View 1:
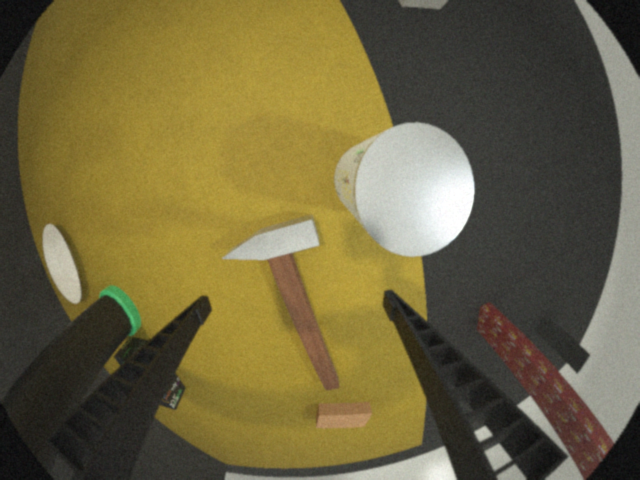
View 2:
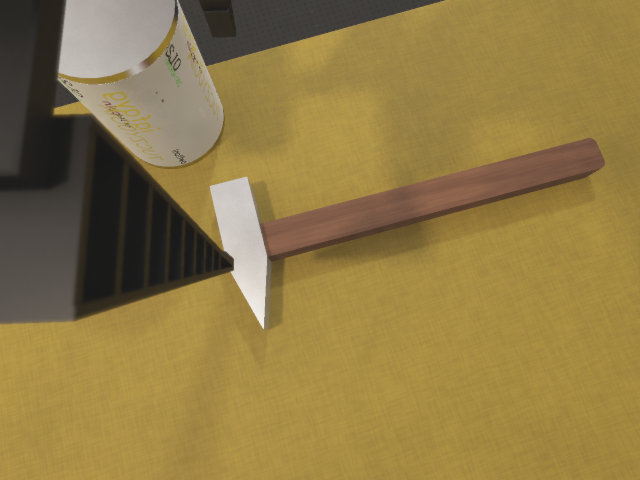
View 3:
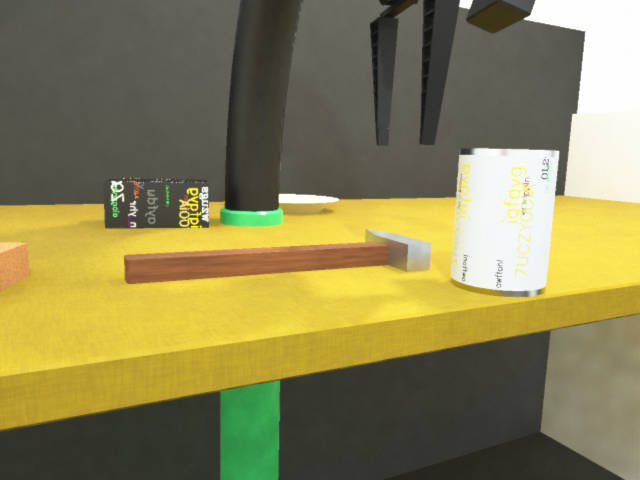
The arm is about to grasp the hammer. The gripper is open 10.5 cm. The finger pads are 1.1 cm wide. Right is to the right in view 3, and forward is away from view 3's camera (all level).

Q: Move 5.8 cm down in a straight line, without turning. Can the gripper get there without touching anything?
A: Yes
